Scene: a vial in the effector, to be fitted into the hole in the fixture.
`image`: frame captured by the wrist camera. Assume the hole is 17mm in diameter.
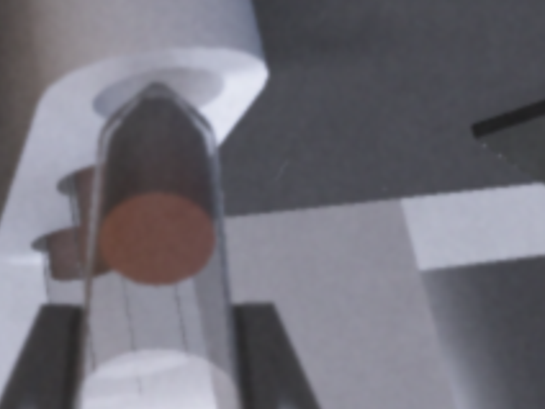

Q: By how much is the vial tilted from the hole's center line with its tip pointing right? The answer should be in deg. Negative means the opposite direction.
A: +5
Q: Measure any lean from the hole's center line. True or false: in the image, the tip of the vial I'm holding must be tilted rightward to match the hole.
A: False
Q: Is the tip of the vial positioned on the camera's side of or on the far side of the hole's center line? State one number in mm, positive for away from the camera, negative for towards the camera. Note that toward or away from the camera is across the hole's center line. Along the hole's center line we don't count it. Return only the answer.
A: -4
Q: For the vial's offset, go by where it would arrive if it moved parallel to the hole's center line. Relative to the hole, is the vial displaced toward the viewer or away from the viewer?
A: Toward the viewer
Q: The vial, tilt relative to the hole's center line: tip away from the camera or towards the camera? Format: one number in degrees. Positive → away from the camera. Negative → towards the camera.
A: +38
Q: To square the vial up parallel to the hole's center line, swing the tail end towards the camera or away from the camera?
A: away
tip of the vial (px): [157, 94]
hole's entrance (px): [159, 96]
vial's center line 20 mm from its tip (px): [157, 189]
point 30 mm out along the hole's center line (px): [202, 336]
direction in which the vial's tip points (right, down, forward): [-0.01, -0.47, 0.88]
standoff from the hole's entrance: 1 mm
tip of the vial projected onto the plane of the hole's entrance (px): [155, 85]
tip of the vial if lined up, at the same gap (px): [160, 104]
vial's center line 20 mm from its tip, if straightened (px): [186, 253]
